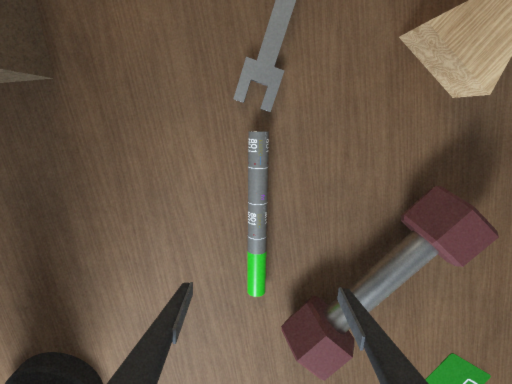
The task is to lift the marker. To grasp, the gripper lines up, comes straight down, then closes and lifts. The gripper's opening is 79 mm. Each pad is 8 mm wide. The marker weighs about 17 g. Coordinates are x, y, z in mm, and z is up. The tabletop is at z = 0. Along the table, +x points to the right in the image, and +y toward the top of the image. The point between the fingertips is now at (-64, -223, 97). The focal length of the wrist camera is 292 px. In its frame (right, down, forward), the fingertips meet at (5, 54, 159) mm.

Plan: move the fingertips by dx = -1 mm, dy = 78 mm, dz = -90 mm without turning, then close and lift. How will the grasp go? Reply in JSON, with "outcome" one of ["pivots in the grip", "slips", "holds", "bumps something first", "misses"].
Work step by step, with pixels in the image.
Open fingertips: (210, 131) and (312, 135)
Their height above the table: 7 mm
Way in: clear.
The fingers overlap it by 9 mm from their tips.
Width at the pads: 15 mm
Once gripped, the pads press on it head-on.
Weight: about 17 g
Center of mass: (257, 217), 69 mm horizontally from the middle of where it's gripped
The pads can hold that.
Answer: {"outcome": "holds"}
